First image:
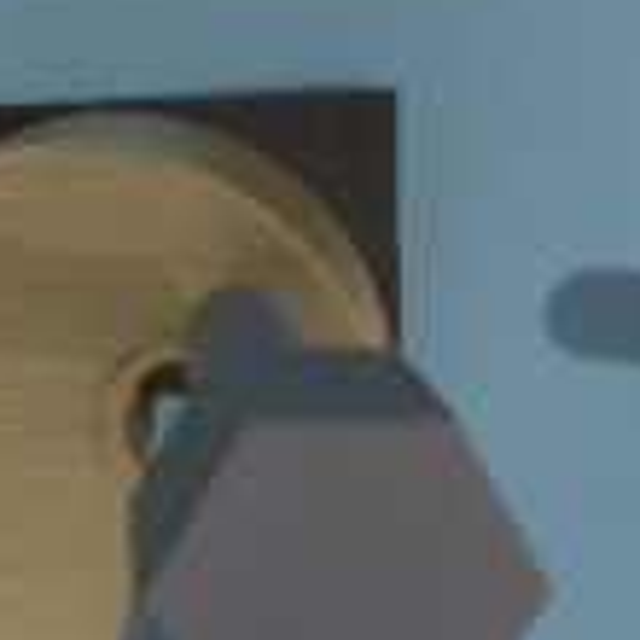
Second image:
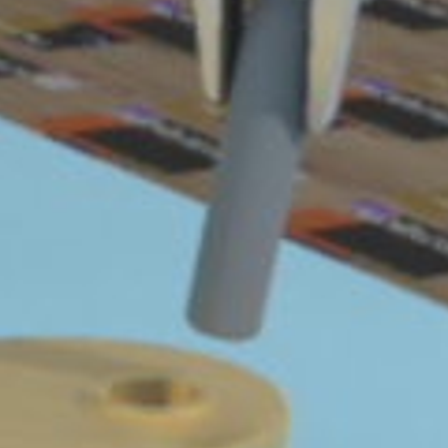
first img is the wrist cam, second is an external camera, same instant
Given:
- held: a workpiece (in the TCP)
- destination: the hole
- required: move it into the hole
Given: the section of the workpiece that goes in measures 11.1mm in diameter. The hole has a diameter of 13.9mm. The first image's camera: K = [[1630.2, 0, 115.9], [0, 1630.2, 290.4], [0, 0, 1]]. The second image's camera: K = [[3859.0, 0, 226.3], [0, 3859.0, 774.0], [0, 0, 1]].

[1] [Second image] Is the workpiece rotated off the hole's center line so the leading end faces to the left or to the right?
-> Left

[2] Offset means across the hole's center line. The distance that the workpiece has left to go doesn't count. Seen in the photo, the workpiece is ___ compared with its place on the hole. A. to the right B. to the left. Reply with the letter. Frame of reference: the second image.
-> A

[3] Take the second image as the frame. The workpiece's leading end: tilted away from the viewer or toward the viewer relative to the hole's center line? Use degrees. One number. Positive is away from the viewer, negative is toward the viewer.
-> 1

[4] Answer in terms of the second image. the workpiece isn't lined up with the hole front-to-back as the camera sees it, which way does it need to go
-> forward, toward the camera

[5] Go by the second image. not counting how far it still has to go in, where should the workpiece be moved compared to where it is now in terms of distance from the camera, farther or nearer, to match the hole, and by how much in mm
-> nearer, 7.7 mm

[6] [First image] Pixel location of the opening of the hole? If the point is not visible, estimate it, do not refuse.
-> (189, 425)

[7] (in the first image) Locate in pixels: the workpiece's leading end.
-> (239, 339)

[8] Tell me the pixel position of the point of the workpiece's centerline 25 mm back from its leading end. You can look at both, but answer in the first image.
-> (264, 401)

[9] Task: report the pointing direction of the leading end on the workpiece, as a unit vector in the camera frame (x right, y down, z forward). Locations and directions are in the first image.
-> [-0.01, -0.17, 0.99]

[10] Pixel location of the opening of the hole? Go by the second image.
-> (150, 392)

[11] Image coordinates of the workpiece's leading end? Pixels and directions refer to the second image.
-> (221, 329)

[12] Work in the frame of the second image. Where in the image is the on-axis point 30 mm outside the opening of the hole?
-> (155, 183)

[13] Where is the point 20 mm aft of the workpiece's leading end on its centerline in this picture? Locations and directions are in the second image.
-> (250, 195)

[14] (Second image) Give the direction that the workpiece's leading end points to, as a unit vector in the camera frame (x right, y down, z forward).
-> [-0.20, 0.90, 0.39]

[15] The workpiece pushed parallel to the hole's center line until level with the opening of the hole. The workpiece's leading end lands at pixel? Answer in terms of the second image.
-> (219, 378)

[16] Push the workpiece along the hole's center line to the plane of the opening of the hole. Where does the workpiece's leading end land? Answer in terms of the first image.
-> (245, 321)
